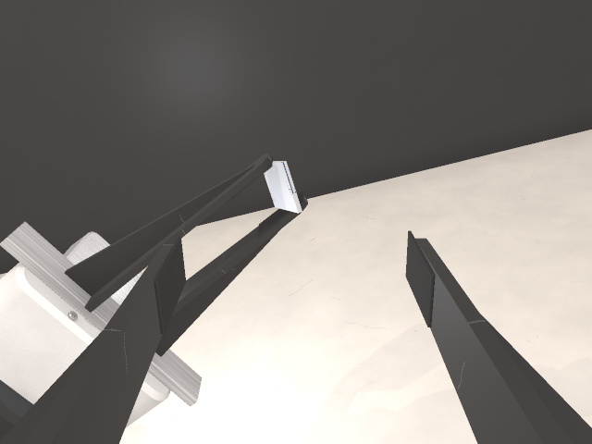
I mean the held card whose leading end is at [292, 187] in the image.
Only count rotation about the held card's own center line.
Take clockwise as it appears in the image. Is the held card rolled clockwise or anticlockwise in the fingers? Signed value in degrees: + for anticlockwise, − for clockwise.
-23

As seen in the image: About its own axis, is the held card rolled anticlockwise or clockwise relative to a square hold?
clockwise

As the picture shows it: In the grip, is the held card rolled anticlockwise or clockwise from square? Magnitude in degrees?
23 deg clockwise

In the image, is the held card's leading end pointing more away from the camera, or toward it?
toward
